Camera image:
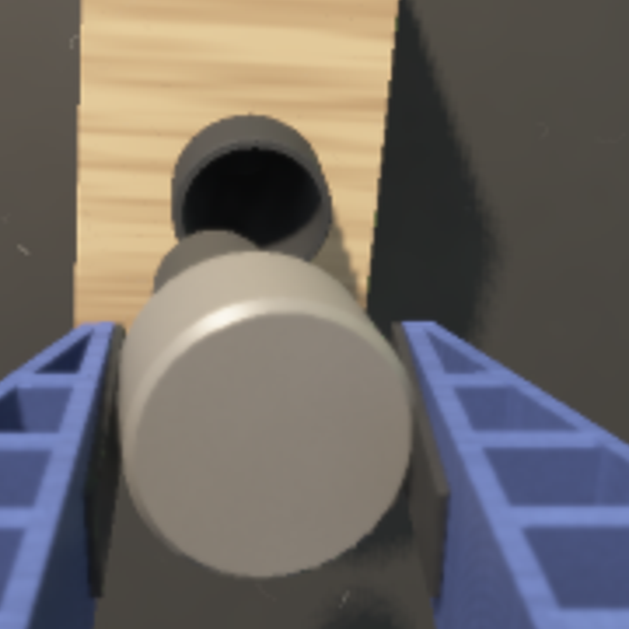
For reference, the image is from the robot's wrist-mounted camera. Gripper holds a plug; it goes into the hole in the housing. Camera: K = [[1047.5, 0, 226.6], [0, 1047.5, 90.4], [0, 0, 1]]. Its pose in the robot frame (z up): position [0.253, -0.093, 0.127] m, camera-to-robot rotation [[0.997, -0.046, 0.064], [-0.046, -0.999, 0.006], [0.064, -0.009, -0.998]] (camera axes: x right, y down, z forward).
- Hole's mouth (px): (252, 214)
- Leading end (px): (212, 288)
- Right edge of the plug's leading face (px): (270, 278)
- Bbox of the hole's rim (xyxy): [181, 147, 322, 278]
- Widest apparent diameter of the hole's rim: 142 px
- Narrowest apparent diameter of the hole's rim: 130 px
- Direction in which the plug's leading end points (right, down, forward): [-0.15, -0.16, 0.98]
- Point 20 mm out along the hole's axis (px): (264, 277)
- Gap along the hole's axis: 12.9 mm
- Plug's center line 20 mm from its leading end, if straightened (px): (218, 369)
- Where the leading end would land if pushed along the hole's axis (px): (209, 246)
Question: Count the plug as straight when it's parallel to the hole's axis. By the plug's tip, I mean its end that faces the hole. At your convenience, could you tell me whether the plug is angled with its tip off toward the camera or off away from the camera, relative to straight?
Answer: Away
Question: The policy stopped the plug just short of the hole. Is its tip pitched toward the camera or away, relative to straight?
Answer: Its tip is pitched away from the camera.
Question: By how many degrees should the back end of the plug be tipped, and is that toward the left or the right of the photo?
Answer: 7°, toward the left.
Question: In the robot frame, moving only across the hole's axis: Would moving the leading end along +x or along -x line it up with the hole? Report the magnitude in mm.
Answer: 6.3 mm +x
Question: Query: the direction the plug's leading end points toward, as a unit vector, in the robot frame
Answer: [-0.08, 0.17, -0.98]
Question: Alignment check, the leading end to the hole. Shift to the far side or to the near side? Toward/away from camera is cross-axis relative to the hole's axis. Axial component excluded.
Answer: Near side
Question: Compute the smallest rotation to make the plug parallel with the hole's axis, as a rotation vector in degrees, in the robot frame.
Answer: [7, -6, -2]
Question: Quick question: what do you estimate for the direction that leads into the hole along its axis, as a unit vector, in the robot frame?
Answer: [0.03, 0.29, -0.96]
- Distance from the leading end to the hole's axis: 7.9 mm
